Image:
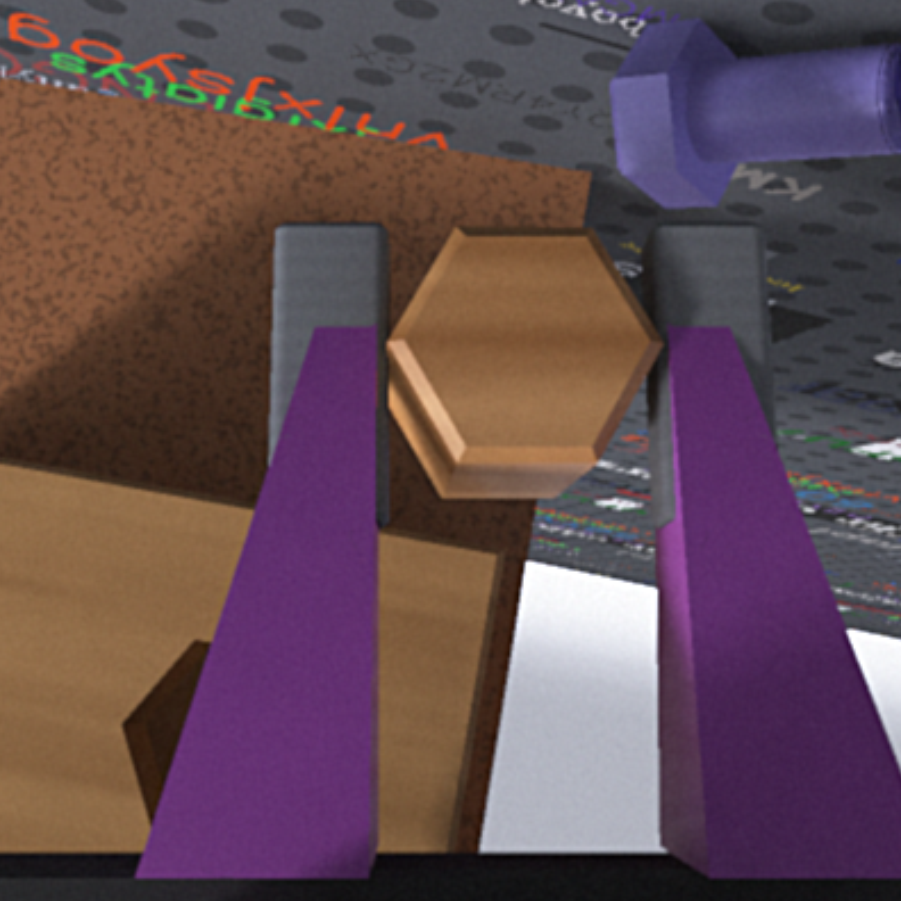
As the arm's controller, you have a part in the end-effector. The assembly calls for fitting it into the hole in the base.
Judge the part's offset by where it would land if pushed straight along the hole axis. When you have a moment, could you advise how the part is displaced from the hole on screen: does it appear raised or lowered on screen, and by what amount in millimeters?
Raised, 31 mm
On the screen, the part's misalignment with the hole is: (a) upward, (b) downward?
(a) upward
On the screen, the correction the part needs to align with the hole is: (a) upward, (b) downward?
(b) downward
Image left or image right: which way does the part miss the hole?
Image right
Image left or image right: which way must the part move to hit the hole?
Image left
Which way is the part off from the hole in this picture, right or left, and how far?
Right, 26 mm
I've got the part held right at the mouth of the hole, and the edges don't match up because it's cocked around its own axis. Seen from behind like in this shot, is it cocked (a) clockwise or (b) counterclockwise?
b
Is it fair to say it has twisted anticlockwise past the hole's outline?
Yes
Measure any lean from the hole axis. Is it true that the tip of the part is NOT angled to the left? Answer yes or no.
no
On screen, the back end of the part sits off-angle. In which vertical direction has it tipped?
Down
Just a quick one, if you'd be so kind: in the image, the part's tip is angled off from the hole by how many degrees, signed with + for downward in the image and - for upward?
-2°
